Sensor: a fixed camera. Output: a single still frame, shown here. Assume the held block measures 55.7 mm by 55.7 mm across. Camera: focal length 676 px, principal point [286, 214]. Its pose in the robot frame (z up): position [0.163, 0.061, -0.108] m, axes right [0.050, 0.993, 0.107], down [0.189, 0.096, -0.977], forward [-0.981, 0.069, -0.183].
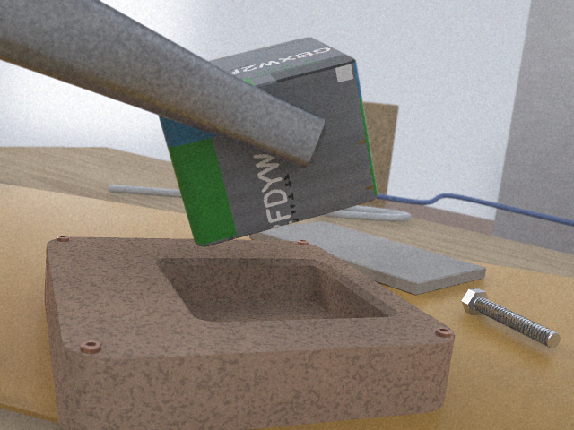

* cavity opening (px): [269, 284]
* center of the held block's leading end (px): [272, 192]
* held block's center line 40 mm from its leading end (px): [245, 72]
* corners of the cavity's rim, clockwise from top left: [158, 259], [316, 260], [396, 314], [202, 319]
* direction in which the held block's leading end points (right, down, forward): [0.20, 0.90, 0.40]
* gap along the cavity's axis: 25.9 mm
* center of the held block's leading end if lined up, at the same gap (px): [277, 202]
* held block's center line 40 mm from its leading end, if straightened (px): [286, 67]
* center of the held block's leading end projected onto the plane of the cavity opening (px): [264, 269]

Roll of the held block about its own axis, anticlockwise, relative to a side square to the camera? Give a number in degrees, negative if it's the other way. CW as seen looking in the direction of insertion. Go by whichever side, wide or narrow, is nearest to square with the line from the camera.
6

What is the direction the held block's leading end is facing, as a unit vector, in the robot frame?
[-0.21, 0.31, -0.93]

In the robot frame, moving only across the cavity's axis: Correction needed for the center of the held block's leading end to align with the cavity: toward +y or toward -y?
+y

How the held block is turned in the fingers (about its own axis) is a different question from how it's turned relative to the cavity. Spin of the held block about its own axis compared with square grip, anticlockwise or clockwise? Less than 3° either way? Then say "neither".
clockwise

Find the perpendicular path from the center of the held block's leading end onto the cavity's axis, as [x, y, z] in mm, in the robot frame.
[17.2, 1.0, 0.0]

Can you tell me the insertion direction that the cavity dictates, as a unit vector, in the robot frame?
[0.00, 0.00, -1.00]

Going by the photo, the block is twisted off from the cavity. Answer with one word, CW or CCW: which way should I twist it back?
CCW

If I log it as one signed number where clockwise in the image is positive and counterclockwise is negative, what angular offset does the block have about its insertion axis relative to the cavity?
10°

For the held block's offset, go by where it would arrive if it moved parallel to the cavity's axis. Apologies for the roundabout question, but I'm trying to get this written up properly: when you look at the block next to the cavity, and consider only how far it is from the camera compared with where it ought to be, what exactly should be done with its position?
Move it closer to the camera

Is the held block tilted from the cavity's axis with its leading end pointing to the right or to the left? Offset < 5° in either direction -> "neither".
right

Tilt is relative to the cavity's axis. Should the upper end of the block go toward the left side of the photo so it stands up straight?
No

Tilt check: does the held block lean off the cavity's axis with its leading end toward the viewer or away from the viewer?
away

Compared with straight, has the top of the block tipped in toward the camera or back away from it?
It has tipped 14 degrees in toward the camera.
